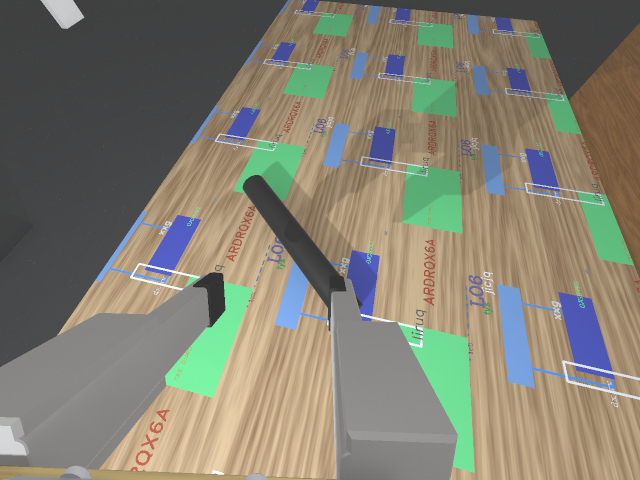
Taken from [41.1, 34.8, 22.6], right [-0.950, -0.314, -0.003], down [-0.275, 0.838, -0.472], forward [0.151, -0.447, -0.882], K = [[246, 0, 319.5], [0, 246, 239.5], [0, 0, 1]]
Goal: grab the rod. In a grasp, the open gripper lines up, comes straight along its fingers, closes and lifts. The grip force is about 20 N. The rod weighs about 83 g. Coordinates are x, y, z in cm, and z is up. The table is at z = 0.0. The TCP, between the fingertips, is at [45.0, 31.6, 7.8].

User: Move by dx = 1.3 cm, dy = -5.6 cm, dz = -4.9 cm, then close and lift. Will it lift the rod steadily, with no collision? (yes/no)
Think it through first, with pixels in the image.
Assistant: Open fingertips: [261, 245] and [331, 246]
Their height above the table: 2.9 cm
Way in: clear.
The fingers overlap it by 0.6 cm from their tips.
They meet a corner or a slope.
That's too steep for friction to hold.
Answer: no

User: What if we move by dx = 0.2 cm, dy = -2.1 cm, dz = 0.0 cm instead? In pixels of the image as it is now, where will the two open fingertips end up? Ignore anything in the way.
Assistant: [237, 261] and [334, 263]

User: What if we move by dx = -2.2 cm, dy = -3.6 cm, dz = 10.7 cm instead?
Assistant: [226, 91] and [452, 95]
